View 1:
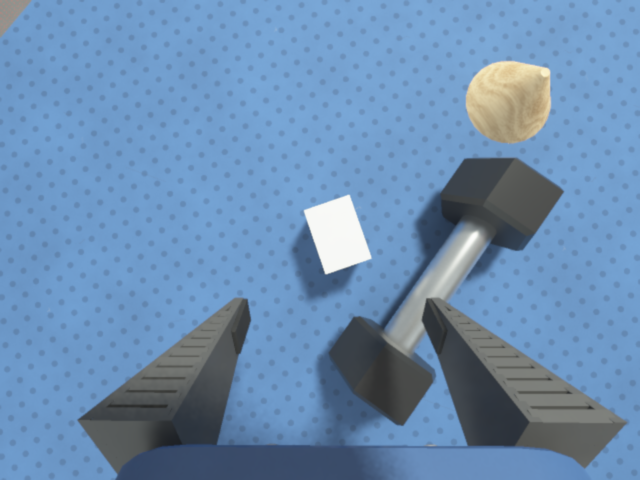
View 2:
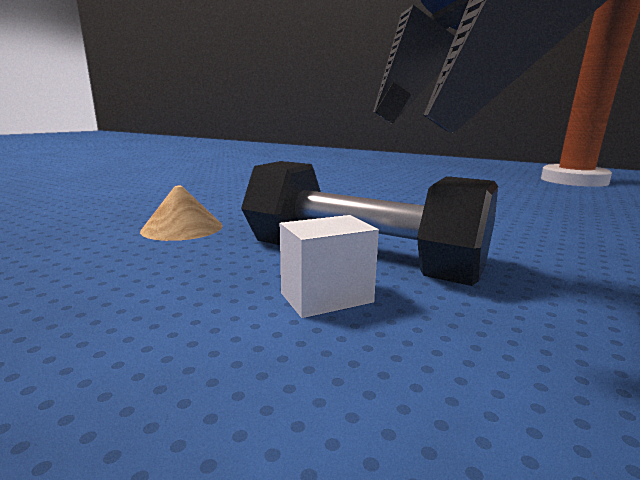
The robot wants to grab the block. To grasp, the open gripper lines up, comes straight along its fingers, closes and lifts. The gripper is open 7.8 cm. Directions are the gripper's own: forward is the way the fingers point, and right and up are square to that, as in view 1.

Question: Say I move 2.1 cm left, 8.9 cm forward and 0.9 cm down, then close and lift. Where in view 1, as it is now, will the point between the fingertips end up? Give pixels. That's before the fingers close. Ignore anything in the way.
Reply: [303, 236]

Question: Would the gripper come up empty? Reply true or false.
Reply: true

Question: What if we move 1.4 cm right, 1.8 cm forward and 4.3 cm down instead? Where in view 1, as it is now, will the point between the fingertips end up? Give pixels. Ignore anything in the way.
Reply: [357, 344]

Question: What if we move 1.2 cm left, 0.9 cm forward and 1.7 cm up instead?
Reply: [308, 266]
